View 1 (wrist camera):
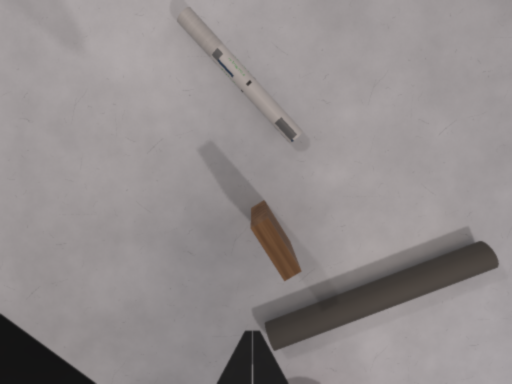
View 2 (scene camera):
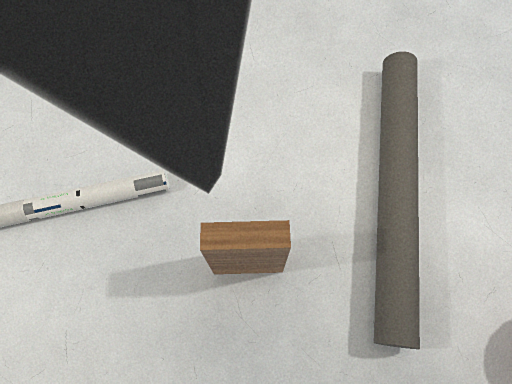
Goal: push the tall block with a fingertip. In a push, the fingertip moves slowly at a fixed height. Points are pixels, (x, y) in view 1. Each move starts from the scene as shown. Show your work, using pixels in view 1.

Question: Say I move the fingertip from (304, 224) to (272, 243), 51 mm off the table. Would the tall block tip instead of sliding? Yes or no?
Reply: Center of mass: (273, 235)
The push is 51 mm up, and the edge of the base is 7 mm past the center of mass.
Tipping takes table friction over about 0.1, and most tables have more.
Answer: Yes

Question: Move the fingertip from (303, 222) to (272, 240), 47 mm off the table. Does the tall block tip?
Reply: Center of mass: (273, 235)
The push is 47 mm up, and the edge of the base is 7 mm past the center of mass.
Tipping takes table friction over about 0.1, and most tables have more.
Answer: Yes
